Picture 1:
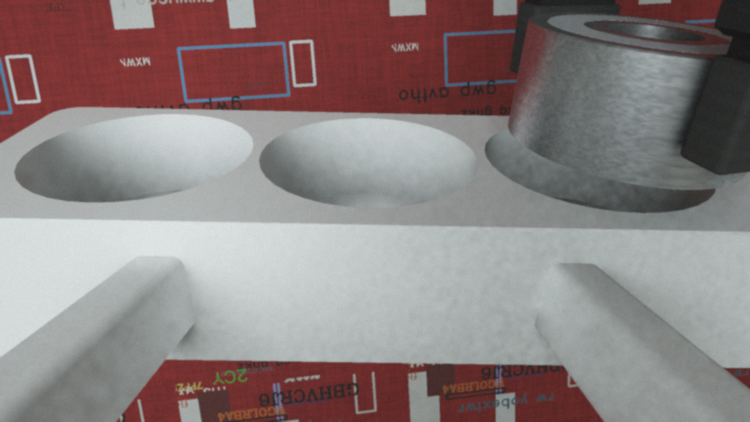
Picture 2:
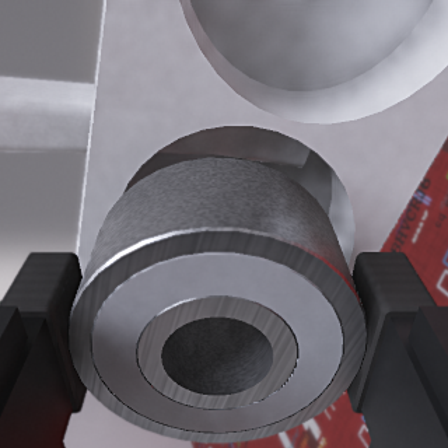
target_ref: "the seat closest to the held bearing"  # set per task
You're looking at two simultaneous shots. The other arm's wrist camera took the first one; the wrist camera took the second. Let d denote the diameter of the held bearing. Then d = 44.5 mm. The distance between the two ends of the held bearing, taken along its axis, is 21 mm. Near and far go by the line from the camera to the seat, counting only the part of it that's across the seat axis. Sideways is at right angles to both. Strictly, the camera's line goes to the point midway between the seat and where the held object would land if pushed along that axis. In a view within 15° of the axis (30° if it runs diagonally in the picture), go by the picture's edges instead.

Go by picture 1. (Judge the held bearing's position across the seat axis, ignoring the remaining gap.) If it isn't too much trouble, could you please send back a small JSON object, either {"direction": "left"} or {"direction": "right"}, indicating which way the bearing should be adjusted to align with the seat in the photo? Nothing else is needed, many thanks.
{"direction": "left"}
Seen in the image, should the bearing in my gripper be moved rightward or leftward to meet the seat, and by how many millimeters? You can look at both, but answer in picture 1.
Leftward, 4 mm
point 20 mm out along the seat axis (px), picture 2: [237, 316]
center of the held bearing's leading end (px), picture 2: [216, 277]
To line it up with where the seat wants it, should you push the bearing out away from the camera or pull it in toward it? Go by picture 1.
Push out
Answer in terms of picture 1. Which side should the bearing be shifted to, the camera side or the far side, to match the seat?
The far side, 1 mm.
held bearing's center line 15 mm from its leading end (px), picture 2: [217, 332]
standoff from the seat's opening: 5 mm
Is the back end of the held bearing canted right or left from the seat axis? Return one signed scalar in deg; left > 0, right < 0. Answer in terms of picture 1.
-2
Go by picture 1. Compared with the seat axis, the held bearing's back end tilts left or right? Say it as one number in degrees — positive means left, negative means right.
-2
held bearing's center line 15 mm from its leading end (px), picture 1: [642, 65]
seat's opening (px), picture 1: [593, 159]
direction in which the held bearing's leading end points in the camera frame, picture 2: [0.00, -0.68, 0.74]
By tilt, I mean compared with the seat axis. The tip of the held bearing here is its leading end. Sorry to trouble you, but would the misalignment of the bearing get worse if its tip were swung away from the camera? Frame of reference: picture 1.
No
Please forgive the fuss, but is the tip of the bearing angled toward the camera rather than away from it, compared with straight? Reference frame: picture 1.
Yes
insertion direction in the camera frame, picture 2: [0.00, -0.65, 0.76]
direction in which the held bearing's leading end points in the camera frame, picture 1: [-0.06, 0.87, 0.49]
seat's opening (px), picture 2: [233, 251]
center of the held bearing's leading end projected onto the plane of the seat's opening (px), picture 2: [216, 262]
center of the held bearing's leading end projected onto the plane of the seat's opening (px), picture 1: [612, 164]
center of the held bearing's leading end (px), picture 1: [619, 140]
